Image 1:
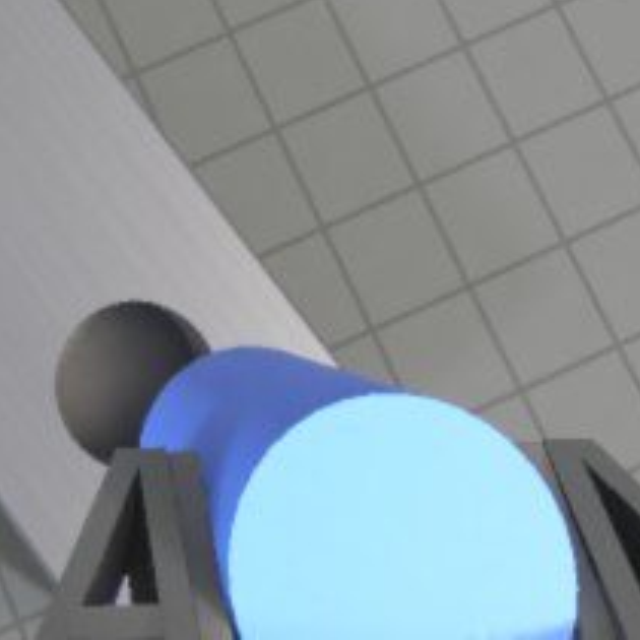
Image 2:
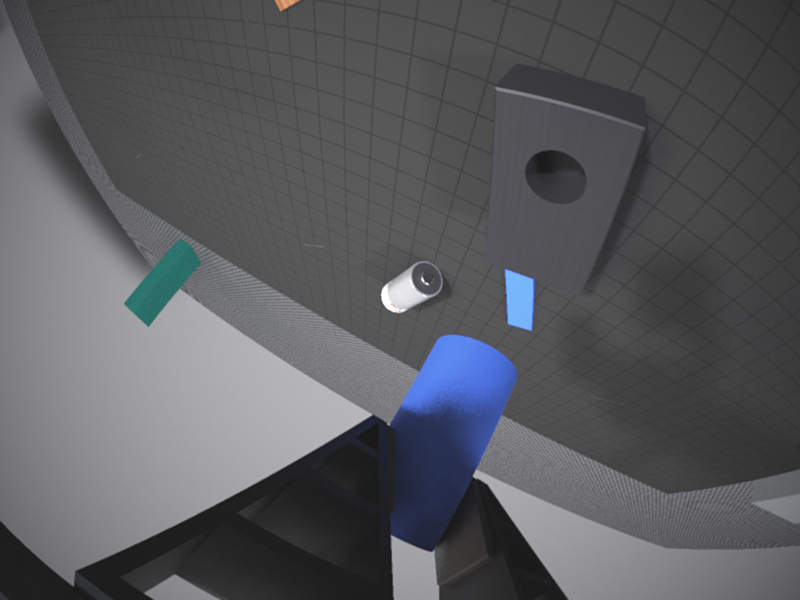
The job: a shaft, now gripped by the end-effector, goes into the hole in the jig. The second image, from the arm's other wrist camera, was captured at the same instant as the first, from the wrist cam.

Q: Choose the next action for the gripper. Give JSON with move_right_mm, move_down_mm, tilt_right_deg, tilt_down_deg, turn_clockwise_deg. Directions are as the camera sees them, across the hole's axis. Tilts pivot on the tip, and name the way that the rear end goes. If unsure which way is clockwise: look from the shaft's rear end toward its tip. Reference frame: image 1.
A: {"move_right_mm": -0.6, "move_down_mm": 0.2, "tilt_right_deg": 0, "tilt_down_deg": 0, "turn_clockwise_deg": 0}
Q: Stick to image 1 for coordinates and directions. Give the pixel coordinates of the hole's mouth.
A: (137, 386)
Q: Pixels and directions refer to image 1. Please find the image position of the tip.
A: (256, 468)
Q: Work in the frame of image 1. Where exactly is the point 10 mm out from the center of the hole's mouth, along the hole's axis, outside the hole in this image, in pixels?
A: (146, 393)
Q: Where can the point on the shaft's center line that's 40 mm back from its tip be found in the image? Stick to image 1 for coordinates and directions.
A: (379, 558)
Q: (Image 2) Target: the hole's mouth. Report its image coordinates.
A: (555, 178)
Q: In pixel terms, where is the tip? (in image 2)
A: (475, 362)
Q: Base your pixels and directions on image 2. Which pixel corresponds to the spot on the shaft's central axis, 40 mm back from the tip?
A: (398, 509)
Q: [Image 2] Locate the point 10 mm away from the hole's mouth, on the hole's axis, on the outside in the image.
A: (550, 192)
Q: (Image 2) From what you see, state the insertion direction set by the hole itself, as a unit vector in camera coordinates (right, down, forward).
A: [0.48, -0.75, 0.46]
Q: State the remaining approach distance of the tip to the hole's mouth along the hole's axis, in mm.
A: 82.3 mm
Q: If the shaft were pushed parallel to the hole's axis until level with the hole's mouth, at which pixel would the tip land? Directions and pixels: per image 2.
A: (554, 177)
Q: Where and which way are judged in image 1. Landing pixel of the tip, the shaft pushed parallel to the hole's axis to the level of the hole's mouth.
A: (141, 385)
